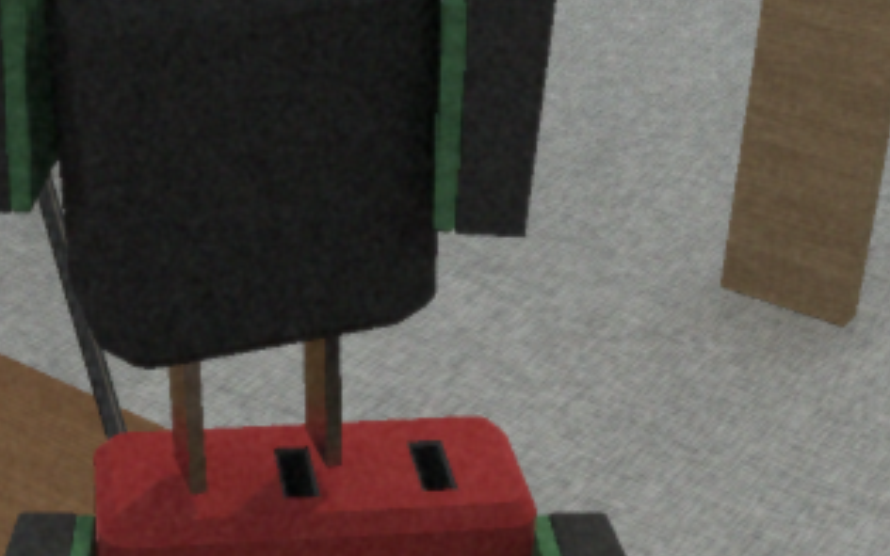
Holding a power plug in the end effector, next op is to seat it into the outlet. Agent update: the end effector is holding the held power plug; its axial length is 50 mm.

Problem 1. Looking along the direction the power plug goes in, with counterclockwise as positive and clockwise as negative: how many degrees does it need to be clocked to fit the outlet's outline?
-10°
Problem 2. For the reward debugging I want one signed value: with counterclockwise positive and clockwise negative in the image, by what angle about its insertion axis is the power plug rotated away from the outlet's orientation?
10°
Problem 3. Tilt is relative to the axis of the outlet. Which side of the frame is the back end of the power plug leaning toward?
Left
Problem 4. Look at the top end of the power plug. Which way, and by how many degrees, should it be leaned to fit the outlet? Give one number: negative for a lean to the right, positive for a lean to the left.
-3°
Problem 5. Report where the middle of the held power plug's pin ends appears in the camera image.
[257, 463]
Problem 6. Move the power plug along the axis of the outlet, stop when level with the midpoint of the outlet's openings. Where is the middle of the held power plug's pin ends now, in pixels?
[257, 475]
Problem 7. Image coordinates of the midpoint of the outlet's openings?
[364, 468]
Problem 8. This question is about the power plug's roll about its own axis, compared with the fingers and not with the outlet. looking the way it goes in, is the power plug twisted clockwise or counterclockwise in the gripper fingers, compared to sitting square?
counterclockwise
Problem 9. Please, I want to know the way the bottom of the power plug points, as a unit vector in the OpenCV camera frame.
[0.04, 0.88, 0.47]
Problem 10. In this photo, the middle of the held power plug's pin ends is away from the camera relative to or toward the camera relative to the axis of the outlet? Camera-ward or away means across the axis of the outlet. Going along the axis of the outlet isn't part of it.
toward
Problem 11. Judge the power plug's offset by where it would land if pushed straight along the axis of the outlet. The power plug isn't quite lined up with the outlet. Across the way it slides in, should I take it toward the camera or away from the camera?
away
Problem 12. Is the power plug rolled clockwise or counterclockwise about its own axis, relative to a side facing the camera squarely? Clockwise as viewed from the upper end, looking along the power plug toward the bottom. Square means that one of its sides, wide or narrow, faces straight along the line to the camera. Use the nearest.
counterclockwise
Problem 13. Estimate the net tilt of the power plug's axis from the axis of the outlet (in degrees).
3°
